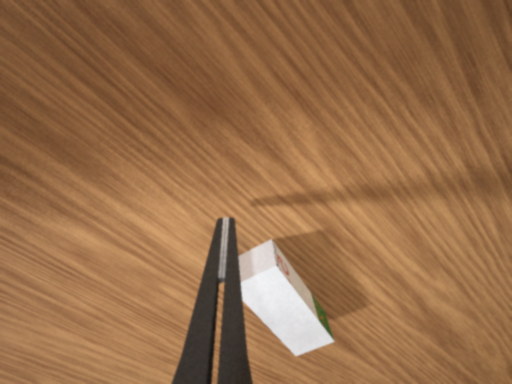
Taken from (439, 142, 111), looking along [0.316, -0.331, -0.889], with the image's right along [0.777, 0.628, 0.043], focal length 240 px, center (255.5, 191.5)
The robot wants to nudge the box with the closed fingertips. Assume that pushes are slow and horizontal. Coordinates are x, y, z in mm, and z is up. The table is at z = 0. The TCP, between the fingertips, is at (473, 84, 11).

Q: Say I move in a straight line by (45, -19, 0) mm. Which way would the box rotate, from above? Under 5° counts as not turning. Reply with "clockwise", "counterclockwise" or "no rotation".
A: no rotation

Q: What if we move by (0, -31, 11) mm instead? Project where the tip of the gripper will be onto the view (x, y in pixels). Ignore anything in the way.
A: (188, 274)

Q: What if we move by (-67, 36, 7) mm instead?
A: (123, 58)

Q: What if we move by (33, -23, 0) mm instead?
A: (248, 275)

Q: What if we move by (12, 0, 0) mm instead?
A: (245, 231)
